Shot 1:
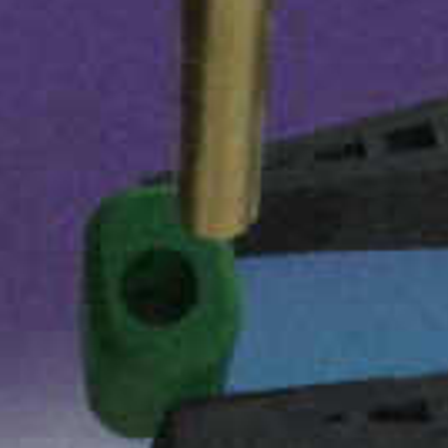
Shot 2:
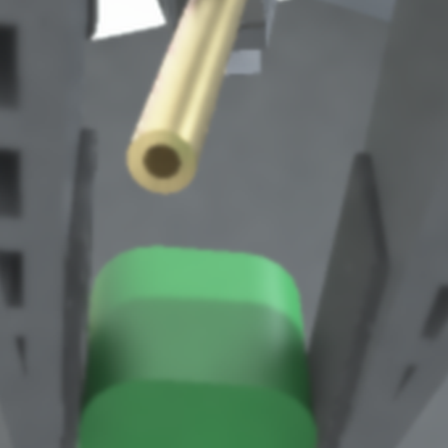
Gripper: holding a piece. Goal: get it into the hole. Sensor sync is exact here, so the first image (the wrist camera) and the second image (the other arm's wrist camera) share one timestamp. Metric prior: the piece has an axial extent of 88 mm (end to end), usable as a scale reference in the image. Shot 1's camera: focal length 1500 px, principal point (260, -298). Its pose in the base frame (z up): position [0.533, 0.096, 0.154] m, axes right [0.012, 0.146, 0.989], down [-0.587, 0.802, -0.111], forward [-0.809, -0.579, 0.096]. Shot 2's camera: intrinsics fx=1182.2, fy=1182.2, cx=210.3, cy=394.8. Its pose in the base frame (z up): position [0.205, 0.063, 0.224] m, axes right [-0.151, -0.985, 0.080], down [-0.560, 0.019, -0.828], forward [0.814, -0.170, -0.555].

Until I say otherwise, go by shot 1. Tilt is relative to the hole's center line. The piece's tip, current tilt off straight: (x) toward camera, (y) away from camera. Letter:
x

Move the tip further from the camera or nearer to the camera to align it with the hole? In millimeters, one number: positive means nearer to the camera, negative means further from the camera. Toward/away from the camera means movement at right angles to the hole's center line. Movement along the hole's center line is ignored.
-0.8
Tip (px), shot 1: (216, 201)
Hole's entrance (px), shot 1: (159, 286)
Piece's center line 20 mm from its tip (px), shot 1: (222, 93)
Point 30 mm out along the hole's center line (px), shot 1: (175, 180)
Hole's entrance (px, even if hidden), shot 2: (175, 310)
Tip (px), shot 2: (161, 161)
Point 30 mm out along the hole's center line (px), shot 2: (175, 185)
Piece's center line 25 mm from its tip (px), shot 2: (187, 89)
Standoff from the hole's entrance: 28.1 mm
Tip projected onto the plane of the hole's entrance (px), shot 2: (159, 278)
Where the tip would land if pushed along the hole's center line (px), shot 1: (197, 299)

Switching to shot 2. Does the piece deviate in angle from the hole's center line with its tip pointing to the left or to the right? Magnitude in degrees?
9 degrees left

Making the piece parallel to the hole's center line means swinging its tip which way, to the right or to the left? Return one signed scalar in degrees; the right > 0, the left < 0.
+9
